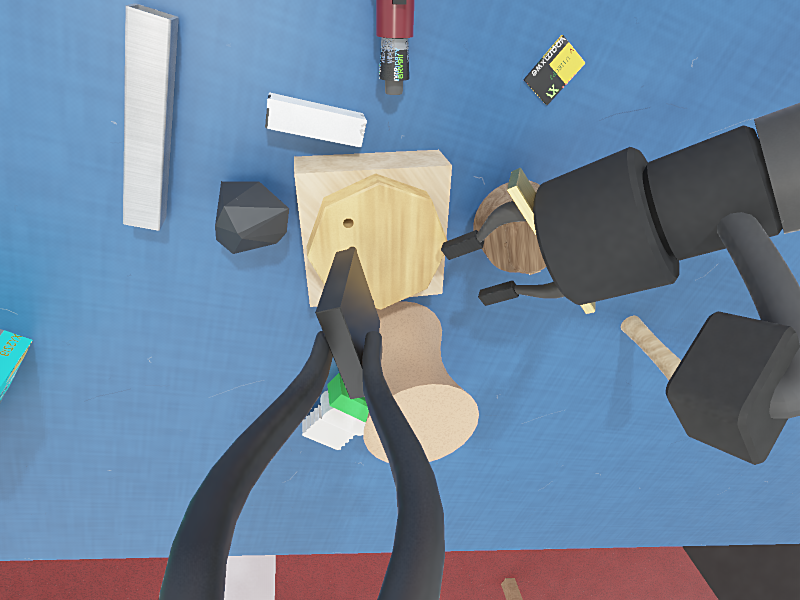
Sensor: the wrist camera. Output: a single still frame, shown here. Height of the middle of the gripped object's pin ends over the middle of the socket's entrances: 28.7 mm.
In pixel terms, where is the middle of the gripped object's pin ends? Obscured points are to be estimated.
(361, 276)
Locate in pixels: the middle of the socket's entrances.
(349, 248)
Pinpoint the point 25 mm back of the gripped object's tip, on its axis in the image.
(357, 297)
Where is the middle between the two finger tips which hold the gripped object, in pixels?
(350, 341)
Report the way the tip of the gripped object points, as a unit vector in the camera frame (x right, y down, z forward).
[0.01, -0.48, 0.88]
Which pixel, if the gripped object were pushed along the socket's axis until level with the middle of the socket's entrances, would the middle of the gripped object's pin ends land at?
(355, 252)
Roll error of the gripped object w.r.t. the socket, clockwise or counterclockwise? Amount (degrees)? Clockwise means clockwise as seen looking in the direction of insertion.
15° counterclockwise
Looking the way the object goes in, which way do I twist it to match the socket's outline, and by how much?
Clockwise, 15°
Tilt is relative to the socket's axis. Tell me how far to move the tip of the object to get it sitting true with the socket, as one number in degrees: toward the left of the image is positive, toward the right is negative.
11°
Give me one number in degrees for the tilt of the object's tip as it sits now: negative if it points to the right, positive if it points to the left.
-11°
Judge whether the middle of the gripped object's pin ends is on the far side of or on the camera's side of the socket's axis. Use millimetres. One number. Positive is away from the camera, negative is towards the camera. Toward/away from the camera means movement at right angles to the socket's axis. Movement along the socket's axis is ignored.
4
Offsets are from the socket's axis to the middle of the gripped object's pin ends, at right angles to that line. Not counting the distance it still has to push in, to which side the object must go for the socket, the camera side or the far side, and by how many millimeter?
To the camera side, 4 mm.
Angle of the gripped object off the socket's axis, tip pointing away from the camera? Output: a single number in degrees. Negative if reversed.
8
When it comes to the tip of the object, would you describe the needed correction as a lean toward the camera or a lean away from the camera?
Toward
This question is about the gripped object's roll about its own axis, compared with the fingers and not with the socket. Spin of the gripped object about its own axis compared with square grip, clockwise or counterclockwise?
Counterclockwise
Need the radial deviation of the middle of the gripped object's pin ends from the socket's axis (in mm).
5
